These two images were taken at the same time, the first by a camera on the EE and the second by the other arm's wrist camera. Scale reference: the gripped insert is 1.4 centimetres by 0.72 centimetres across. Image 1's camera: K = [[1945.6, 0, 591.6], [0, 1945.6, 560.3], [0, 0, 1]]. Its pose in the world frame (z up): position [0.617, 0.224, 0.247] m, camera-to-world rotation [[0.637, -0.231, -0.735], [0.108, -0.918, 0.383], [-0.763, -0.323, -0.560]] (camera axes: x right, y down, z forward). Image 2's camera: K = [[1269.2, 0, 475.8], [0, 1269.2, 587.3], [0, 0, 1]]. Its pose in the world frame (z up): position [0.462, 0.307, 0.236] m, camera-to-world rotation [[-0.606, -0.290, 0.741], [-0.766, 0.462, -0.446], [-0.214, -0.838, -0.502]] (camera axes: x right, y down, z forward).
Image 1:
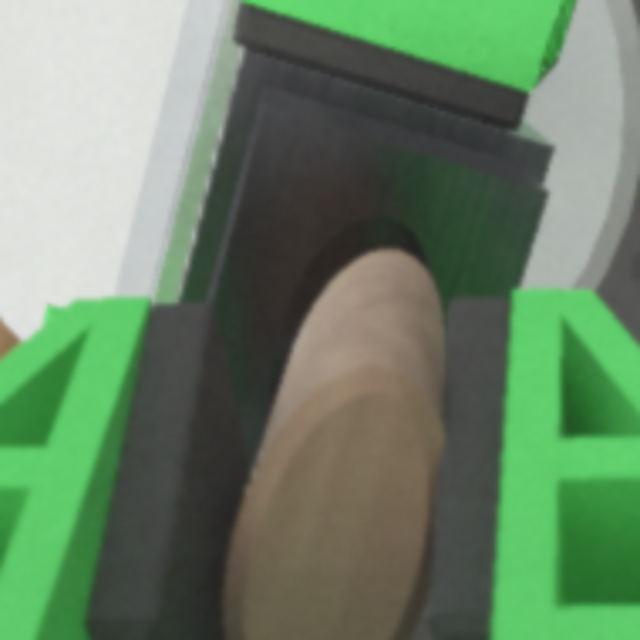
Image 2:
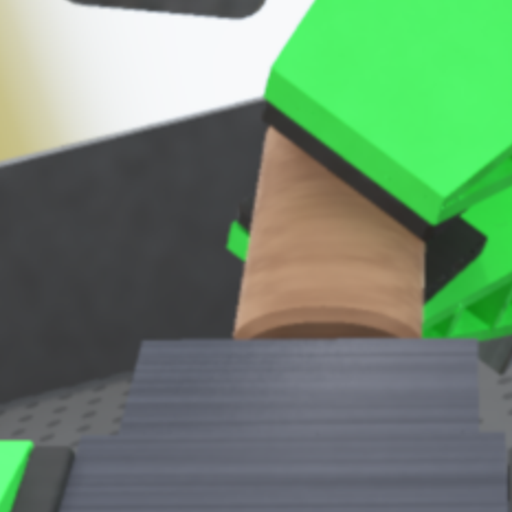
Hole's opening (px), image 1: (351, 352)
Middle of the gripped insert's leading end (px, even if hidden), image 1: (361, 388)
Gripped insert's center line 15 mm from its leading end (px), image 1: (349, 469)
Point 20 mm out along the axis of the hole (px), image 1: (374, 455)
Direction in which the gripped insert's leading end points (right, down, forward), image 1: [-0.08, -0.30, 0.95]
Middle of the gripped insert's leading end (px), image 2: (327, 350)
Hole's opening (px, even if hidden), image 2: (320, 426)
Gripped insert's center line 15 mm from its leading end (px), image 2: (339, 223)
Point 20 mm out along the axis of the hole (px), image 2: (338, 261)
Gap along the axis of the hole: 8.5 mm
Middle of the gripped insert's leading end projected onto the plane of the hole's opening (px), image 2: (318, 426)
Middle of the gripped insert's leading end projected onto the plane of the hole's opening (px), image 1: (352, 349)
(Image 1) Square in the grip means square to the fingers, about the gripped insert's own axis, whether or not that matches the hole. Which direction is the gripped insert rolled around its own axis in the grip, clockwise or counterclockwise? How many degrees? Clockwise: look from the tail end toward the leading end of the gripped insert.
19° clockwise
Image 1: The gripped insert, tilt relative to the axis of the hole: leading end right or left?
Right
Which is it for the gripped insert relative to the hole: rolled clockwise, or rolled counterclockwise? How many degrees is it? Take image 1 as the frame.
0°
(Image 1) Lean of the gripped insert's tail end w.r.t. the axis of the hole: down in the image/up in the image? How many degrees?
1° up
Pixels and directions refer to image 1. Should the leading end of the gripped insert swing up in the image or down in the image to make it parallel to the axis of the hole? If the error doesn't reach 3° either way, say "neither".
neither
